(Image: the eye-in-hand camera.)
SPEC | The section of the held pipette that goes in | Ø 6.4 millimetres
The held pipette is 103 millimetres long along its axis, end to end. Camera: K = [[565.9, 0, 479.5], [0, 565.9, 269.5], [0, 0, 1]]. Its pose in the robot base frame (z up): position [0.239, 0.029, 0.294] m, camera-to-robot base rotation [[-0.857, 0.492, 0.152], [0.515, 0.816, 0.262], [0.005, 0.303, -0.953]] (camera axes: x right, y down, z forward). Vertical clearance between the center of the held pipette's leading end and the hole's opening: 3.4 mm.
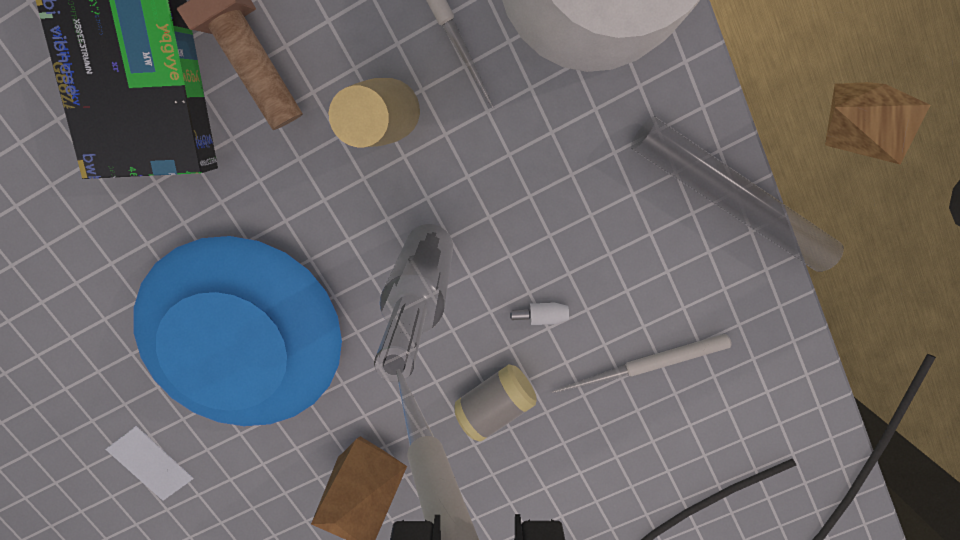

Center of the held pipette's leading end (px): (398, 370)
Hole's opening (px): (393, 364)
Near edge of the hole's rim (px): (396, 354)
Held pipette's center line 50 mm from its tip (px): (428, 463)
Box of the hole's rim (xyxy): [382, 354, 405, 375]
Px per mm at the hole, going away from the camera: 2.9
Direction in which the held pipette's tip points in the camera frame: [-0.27, -0.24, 0.93]
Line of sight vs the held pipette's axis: 25°
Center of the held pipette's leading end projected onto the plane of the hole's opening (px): (399, 365)
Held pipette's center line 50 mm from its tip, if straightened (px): (368, 479)

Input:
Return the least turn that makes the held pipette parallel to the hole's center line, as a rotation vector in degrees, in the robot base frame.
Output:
[5, 15, 0]

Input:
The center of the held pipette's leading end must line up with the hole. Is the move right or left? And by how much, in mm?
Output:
Left, 1.8 mm

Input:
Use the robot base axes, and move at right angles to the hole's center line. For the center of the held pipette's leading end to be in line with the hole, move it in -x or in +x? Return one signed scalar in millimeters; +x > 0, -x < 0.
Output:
+1.4

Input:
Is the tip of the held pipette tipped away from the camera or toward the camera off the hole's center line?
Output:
Away
